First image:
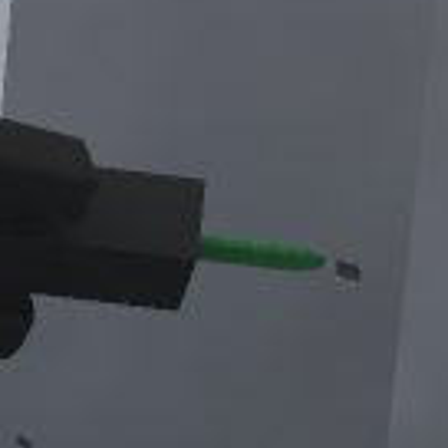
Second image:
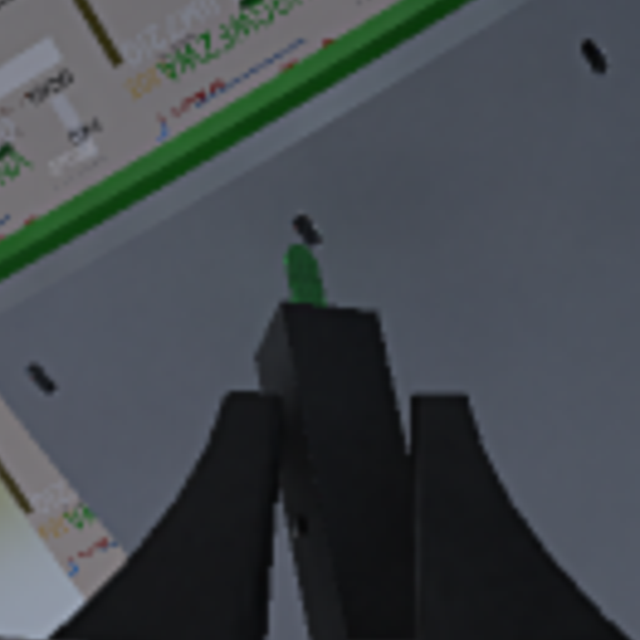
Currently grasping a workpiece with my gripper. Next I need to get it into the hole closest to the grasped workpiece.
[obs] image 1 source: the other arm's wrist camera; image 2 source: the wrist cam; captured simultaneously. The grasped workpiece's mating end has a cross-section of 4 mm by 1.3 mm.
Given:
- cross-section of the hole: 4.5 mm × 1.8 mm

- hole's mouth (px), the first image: [347, 272]
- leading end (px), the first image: [323, 262]
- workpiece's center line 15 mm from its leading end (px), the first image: [174, 244]
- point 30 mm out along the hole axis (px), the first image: [71, 291]
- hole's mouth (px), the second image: [307, 230]
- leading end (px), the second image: [298, 246]
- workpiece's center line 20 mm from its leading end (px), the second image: [325, 382]
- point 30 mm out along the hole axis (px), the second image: [298, 342]
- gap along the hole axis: 3.0 mm
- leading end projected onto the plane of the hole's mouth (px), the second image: [299, 236]
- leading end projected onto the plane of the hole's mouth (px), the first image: [347, 261]

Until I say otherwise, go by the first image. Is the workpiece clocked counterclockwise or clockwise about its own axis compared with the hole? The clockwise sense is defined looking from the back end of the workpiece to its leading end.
counterclockwise

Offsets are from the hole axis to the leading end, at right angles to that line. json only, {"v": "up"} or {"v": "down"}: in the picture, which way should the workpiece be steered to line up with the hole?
{"v": "down"}

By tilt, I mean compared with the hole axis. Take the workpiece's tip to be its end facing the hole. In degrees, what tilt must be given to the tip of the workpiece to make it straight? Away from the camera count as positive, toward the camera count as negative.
+24.7°

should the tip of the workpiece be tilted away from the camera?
yes

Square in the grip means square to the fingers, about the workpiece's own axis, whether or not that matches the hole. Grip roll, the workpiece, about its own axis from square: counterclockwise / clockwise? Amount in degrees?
Hard to tell from this view: somewhere between 46.0 deg clockwise and 12.0 deg clockwise. A closer look or another angle would help.

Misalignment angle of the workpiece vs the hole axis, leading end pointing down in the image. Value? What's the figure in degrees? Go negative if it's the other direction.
+11.0

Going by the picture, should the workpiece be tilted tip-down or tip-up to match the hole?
tip-up

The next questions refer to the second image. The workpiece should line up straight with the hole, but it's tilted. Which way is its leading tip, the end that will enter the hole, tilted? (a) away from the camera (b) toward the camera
b

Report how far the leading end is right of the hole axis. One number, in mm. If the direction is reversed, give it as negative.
-0.9
